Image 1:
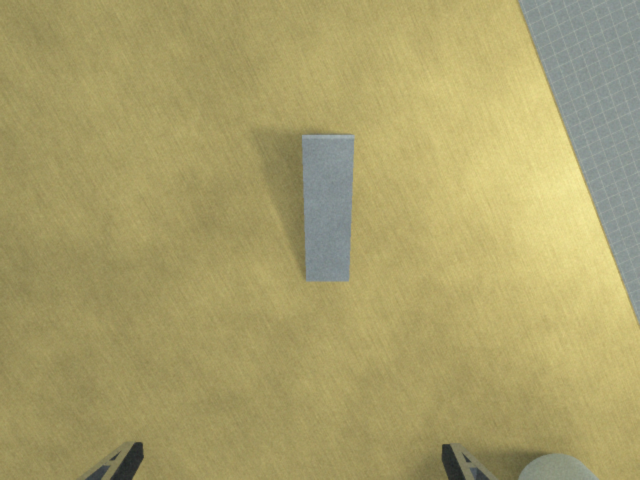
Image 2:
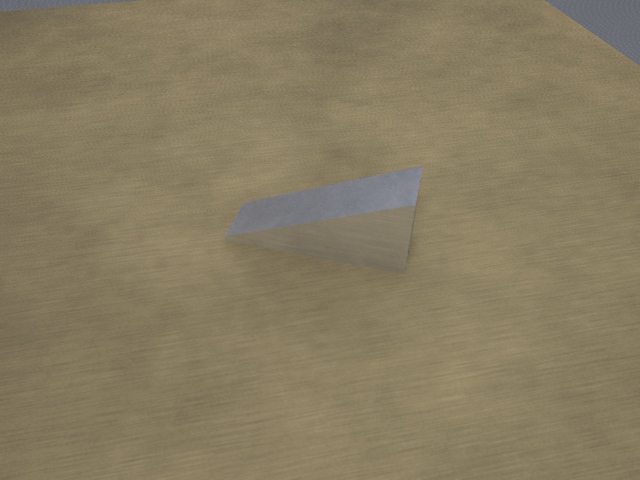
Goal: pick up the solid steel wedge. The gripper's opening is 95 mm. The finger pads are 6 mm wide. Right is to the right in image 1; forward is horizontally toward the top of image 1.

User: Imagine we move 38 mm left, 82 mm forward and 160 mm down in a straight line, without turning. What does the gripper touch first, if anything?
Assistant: The solid steel wedge
